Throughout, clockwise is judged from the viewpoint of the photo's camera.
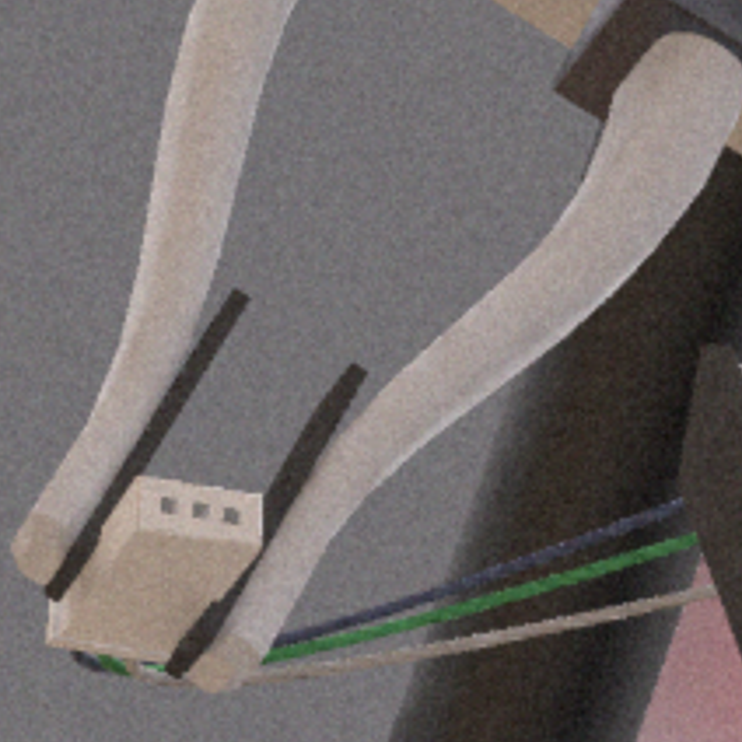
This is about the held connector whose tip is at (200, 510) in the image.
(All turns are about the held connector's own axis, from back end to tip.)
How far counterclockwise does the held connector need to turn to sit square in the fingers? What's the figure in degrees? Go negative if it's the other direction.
-26.0

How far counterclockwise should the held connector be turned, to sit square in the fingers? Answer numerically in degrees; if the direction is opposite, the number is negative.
-26.0
